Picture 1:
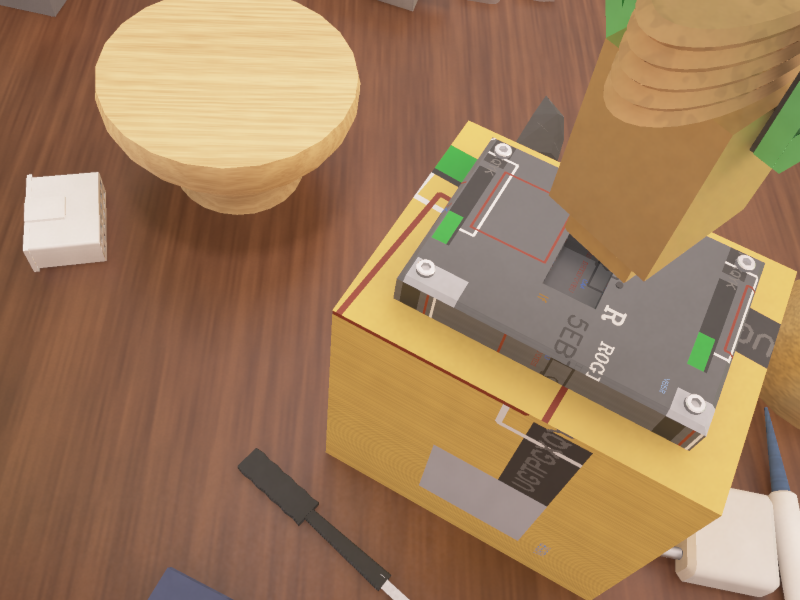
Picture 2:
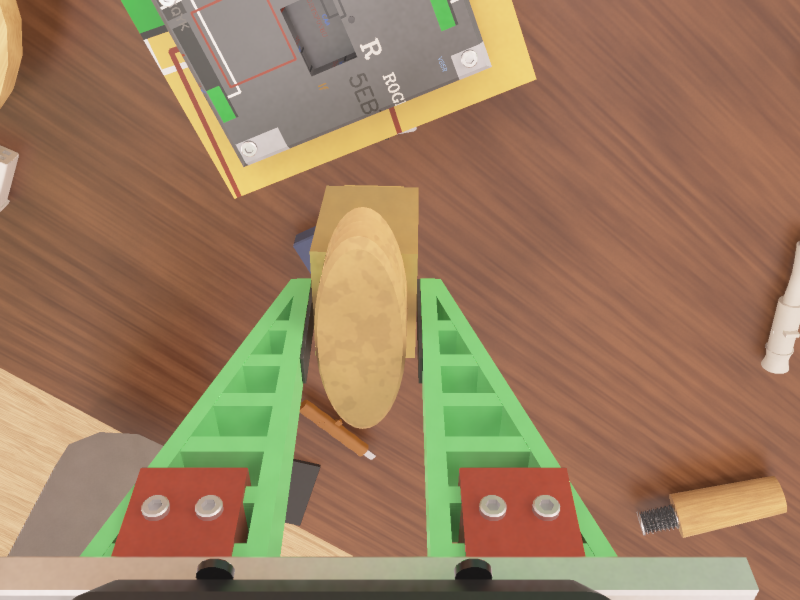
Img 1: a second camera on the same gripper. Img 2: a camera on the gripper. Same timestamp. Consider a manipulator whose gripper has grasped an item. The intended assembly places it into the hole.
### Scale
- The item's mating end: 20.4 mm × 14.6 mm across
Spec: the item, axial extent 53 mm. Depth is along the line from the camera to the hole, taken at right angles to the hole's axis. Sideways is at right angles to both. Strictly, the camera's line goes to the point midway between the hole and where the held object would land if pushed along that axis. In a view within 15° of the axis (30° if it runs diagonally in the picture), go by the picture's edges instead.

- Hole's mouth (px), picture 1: (583, 268)
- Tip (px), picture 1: (631, 231)
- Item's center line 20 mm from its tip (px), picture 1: (673, 152)
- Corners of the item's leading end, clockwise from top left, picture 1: (566, 230), (638, 183), (695, 231), (623, 283)
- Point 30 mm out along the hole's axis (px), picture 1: (621, 196)
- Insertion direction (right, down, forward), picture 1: [-0.10, 0.52, 0.85]
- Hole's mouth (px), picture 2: (319, 33)
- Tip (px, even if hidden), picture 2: (374, 221)
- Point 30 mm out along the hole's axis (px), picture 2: (309, 60)
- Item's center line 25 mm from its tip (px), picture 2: (368, 271)
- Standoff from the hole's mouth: 0.0597 m
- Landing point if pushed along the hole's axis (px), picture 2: (379, 138)
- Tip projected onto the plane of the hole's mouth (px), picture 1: (545, 379)

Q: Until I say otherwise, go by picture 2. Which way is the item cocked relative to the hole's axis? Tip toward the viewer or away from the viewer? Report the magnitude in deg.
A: 1 degree toward

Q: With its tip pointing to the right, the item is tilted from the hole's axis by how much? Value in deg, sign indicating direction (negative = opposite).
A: 1

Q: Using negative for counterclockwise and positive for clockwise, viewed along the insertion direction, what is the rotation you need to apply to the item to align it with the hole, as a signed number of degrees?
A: -23°

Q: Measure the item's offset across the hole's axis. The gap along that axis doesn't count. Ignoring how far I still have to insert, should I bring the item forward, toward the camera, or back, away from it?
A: I should bring it forward.
